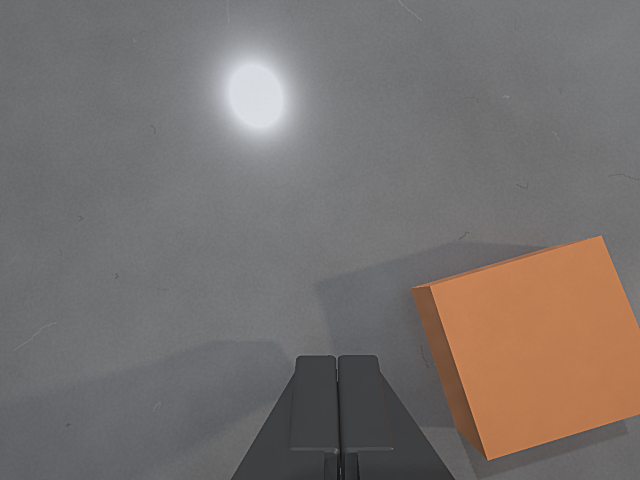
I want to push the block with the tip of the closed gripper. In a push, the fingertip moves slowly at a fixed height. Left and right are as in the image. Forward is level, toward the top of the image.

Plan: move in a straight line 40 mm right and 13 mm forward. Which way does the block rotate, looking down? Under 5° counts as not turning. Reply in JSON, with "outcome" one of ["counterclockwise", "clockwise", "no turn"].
{"outcome": "clockwise"}
